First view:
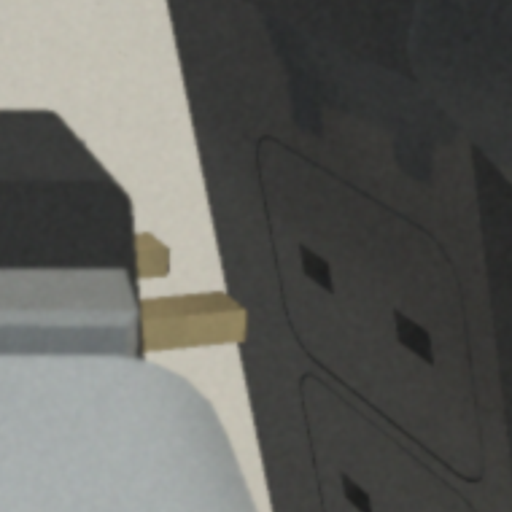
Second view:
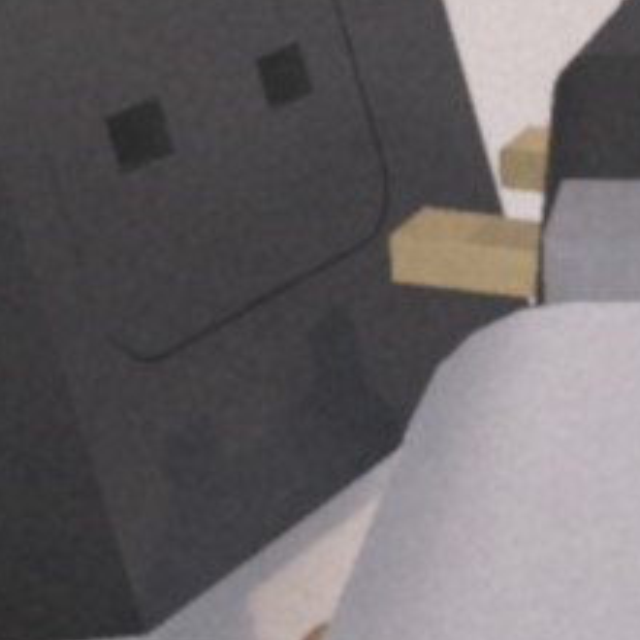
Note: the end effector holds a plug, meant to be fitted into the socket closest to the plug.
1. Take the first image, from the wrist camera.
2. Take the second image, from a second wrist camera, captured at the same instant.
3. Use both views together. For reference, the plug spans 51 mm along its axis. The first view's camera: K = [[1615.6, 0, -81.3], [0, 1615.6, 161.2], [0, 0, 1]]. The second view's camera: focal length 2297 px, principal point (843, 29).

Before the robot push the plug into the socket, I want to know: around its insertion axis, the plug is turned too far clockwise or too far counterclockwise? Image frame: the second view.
Too far counterclockwise
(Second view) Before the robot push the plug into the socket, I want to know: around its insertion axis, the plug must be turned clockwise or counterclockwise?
Clockwise
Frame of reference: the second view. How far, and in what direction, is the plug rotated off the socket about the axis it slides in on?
4 degrees counterclockwise
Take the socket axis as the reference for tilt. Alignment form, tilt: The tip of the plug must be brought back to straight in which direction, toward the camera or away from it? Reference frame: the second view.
The tip must be brought back 7° away from the camera.
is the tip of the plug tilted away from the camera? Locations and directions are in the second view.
no
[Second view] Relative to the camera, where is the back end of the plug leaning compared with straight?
Away from the camera
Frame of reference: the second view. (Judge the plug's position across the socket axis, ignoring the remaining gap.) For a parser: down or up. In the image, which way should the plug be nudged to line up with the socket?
up
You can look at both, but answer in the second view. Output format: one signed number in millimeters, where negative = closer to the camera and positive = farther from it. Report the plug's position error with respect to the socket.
2
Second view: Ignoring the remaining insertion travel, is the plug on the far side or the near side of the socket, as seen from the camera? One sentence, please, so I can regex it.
It is on the far side.
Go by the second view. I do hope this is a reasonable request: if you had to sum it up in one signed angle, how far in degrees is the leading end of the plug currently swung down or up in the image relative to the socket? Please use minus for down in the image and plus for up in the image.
+16°
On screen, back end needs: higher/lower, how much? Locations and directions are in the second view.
Higher, 16°
